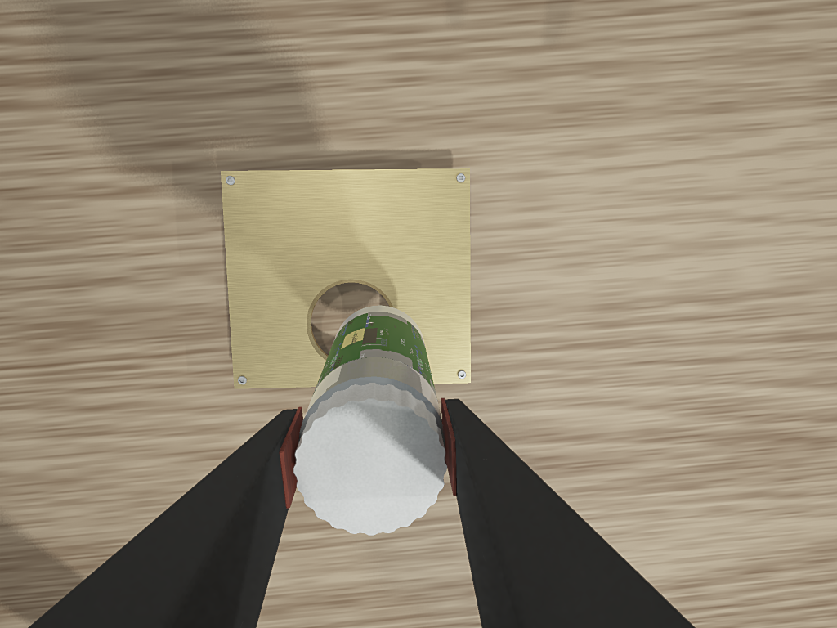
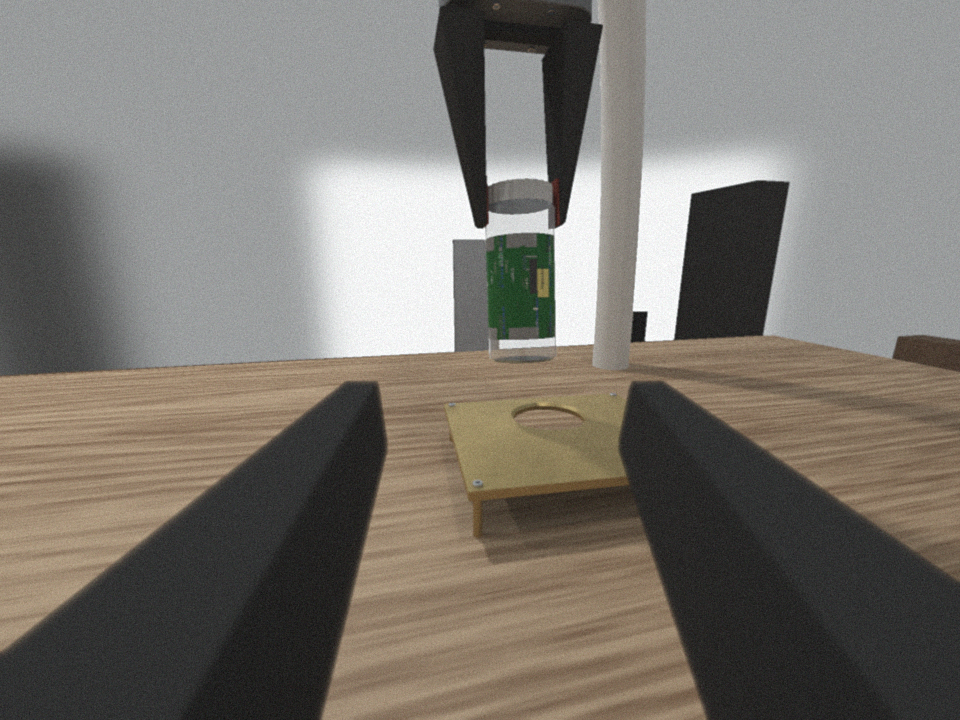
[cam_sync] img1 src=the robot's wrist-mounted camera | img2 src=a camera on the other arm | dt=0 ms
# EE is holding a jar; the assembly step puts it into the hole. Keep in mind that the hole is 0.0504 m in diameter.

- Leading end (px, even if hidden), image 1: (379, 348)
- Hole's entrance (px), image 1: (351, 324)
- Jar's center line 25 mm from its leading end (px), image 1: (378, 364)
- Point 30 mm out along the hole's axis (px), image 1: (346, 332)
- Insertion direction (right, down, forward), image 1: [-0.04, -0.12, 0.99]
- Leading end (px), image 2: (522, 359)
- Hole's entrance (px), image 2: (548, 415)
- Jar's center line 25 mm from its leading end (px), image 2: (521, 323)
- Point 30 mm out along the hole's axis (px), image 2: (550, 375)
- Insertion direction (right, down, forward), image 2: [0.00, 0.97, 0.26]
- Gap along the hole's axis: 40.5 mm
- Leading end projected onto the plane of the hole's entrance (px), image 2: (521, 413)
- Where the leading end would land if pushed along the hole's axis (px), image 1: (382, 336)
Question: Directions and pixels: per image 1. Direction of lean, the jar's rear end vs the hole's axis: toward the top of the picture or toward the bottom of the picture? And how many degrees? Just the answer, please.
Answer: 7 degrees down
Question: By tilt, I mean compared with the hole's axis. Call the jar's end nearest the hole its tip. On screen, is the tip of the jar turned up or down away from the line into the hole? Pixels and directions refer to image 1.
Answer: up
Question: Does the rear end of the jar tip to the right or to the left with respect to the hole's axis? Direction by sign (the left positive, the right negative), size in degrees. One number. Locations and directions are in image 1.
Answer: -1
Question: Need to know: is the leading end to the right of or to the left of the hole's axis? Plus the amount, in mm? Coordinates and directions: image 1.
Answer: 18.3 mm right
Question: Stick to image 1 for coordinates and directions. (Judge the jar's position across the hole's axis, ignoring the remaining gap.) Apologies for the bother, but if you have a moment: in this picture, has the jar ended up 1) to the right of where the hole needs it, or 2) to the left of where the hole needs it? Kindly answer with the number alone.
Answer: 1
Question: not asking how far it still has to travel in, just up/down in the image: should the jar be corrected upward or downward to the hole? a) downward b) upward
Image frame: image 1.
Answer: b
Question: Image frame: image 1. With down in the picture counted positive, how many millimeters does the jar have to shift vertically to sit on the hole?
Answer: -7.2 mm
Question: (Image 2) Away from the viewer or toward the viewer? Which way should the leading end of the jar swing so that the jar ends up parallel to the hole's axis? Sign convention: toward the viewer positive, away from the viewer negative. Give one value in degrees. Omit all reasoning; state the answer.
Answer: -7
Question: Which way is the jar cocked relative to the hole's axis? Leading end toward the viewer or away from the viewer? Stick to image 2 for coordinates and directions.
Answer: Toward
